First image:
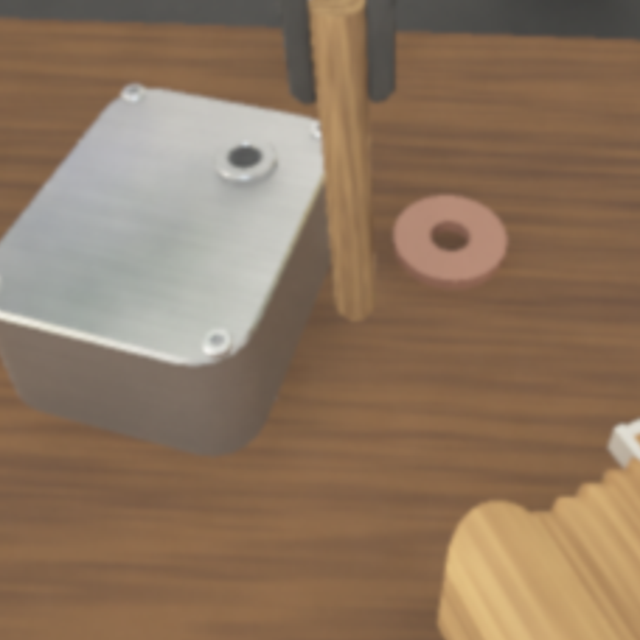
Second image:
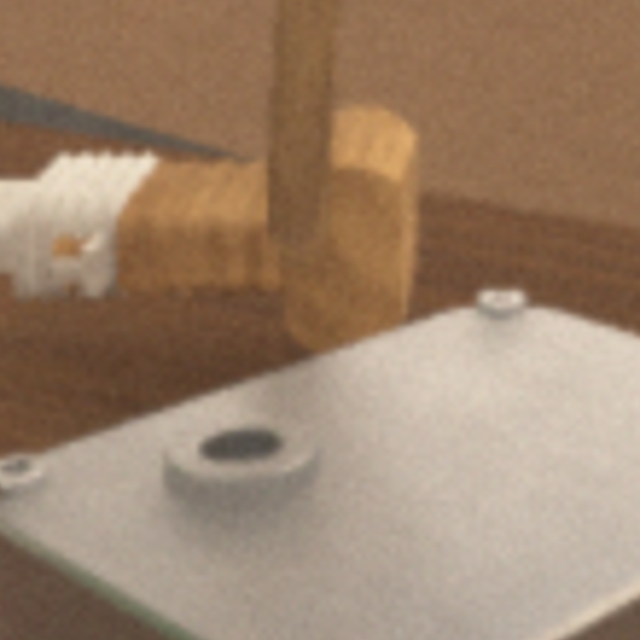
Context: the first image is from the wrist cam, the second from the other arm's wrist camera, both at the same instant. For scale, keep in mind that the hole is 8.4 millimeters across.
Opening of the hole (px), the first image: (245, 155)
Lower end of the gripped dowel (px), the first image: (356, 314)
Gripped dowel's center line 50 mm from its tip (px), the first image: (345, 141)
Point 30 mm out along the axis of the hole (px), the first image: (234, 57)
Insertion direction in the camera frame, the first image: [-0.02, 0.76, 0.64]
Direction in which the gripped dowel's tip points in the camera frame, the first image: [0.02, 0.73, 0.68]
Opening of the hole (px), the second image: (240, 443)
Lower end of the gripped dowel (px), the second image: (295, 264)
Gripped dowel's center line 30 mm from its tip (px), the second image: (306, 36)
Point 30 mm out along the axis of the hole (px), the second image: (234, 150)
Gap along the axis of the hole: 0.3 mm
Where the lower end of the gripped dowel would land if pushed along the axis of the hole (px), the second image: (295, 266)
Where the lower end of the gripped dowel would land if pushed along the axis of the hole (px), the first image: (356, 315)
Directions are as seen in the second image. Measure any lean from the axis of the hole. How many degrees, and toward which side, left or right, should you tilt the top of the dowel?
3 degrees, left
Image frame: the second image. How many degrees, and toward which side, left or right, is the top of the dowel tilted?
3 degrees, right
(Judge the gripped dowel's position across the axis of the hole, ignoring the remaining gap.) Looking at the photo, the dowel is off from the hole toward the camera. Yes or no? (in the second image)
No
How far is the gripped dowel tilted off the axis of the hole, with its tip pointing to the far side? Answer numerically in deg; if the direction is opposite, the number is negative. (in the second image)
-1
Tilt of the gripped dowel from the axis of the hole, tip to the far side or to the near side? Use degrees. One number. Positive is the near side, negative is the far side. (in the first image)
-3
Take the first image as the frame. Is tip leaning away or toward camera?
away
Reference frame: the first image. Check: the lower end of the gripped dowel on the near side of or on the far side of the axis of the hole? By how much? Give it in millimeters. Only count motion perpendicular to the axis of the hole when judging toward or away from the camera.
Near side, 50.3 mm
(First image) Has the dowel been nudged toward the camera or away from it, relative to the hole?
Toward it
